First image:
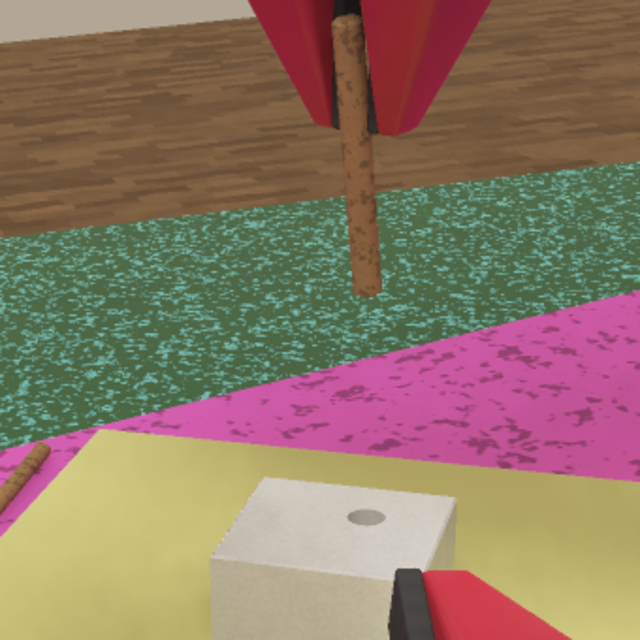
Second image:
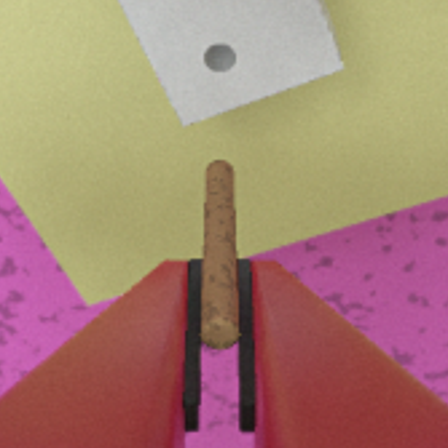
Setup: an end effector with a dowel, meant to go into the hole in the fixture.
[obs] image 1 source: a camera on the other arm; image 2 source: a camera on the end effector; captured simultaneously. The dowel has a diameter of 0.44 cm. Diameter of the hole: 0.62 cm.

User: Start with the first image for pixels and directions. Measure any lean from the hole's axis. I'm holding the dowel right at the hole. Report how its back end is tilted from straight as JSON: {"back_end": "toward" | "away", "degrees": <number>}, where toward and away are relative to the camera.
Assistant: {"back_end": "toward", "degrees": 7.0}

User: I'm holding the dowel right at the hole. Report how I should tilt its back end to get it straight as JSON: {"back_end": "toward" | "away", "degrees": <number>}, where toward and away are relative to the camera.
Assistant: {"back_end": "away", "degrees": 7.0}

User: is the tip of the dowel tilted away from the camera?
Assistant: yes

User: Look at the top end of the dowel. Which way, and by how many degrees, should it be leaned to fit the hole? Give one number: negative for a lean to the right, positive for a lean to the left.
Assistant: -4.9°

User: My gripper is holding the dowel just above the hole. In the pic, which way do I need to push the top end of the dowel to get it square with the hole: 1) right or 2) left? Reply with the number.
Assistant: 1

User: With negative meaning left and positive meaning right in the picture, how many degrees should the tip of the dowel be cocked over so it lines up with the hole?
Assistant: -4.9°
